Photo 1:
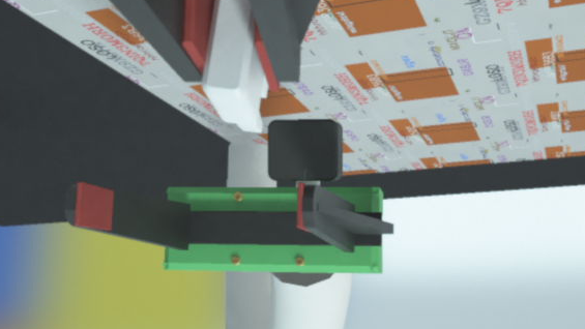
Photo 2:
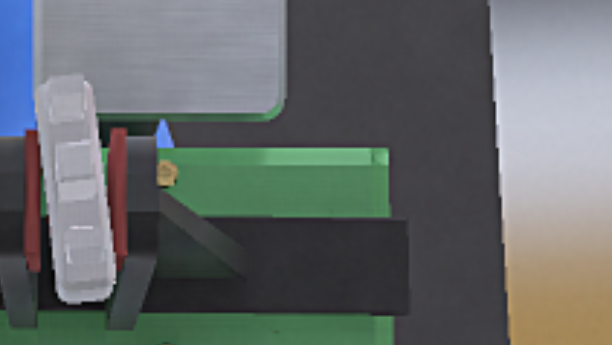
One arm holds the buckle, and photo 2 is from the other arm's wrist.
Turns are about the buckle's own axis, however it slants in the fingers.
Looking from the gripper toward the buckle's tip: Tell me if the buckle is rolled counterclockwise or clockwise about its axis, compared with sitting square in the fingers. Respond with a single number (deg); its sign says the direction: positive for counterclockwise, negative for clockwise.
-7

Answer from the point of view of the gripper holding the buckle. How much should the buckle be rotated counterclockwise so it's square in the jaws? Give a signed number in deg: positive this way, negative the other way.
7

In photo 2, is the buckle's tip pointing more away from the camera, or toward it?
toward

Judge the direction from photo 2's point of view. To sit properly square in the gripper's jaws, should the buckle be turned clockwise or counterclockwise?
clockwise

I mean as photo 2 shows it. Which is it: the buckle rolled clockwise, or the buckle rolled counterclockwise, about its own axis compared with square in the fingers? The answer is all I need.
counterclockwise
